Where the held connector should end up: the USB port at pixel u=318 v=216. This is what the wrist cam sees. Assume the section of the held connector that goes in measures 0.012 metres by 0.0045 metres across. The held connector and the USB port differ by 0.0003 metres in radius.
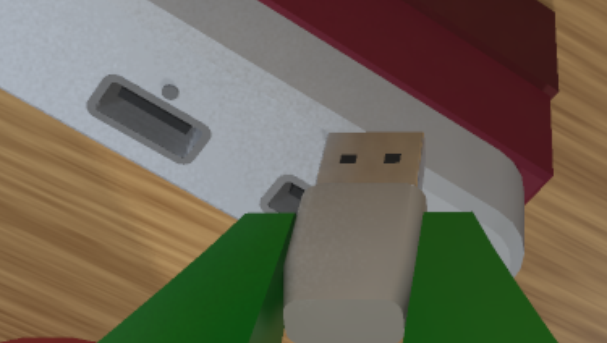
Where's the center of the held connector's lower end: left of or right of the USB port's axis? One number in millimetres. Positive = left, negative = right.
-5

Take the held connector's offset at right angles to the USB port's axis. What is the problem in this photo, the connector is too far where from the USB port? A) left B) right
B

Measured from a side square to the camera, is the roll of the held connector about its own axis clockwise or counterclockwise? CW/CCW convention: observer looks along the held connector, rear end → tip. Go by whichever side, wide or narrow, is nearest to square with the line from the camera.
Counterclockwise

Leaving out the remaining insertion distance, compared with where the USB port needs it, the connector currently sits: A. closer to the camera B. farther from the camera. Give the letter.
A

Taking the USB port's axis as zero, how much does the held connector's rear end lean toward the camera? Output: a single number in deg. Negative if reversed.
0

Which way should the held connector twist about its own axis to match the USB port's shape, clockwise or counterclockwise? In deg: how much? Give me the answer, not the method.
Clockwise, 38 deg
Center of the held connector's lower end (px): (377, 145)
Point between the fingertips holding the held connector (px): (361, 227)
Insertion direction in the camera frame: [0.01, -0.49, 0.87]
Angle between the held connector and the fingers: 0 deg

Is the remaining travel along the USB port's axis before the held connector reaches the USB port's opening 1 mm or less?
Yes
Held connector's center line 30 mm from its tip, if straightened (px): (346, 317)
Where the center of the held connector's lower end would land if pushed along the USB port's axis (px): (377, 144)
